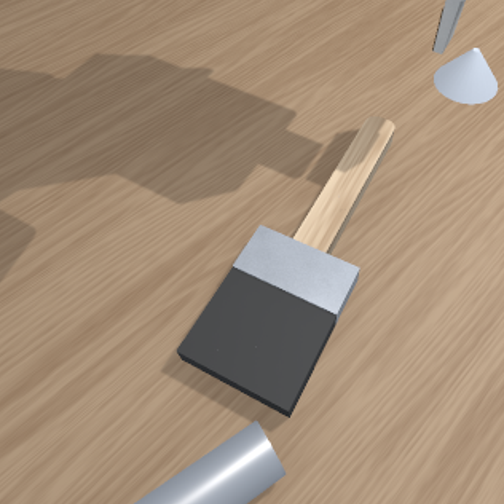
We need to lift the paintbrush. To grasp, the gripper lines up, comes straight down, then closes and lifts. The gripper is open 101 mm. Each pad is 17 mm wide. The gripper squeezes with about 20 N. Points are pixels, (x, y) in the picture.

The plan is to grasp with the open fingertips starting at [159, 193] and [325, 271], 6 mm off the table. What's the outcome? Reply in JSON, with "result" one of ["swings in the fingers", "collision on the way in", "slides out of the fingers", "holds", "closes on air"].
{"result": "collision on the way in"}
